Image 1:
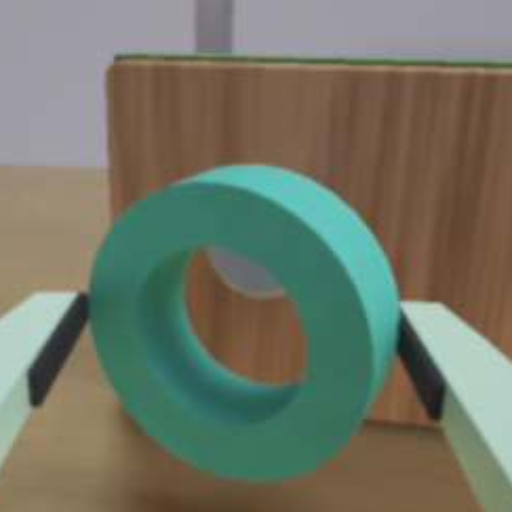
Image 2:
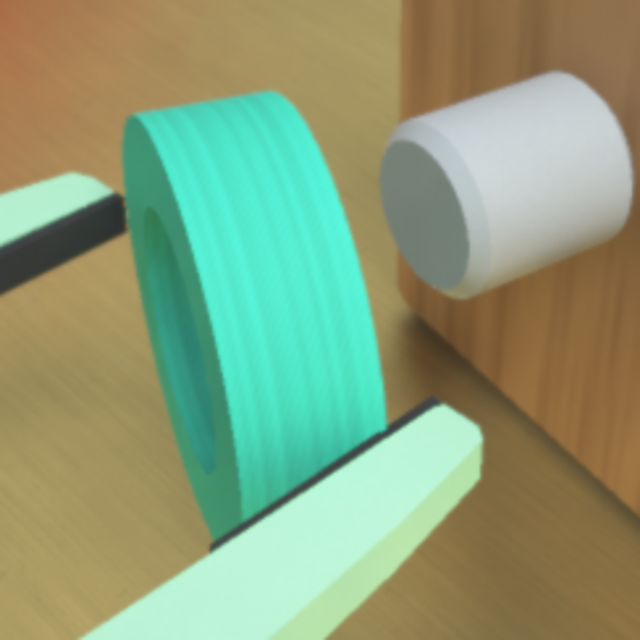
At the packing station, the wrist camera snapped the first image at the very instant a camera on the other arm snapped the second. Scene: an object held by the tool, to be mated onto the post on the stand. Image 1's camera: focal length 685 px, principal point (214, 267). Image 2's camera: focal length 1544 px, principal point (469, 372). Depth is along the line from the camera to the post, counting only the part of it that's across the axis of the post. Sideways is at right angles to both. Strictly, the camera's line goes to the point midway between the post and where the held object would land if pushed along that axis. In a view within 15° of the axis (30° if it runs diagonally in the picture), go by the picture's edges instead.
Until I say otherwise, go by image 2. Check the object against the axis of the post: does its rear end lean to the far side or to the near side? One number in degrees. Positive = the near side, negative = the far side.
-11

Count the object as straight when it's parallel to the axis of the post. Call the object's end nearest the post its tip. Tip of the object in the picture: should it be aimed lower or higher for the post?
higher

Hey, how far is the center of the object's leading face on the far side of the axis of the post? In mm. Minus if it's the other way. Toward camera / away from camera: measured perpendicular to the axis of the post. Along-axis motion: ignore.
+1

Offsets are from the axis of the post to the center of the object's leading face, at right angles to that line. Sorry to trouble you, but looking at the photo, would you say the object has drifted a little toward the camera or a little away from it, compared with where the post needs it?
away

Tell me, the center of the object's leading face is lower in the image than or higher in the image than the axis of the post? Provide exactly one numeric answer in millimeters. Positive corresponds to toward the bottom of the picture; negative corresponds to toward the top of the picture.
+6

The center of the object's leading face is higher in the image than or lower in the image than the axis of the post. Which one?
lower
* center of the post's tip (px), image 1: (258, 249)
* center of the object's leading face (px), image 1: (256, 306)
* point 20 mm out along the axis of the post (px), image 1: (240, 278)
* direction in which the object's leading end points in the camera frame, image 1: [0.46, -0.29, 0.84]
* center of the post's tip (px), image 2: (422, 215)
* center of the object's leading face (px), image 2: (313, 312)
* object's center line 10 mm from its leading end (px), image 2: (236, 329)
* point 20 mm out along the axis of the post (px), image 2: (291, 265)
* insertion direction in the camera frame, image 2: [0.81, -0.36, 0.47]
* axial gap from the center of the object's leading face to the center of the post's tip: 19 mm
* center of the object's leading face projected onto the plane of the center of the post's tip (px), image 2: (436, 263)
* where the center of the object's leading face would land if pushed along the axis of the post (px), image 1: (272, 275)
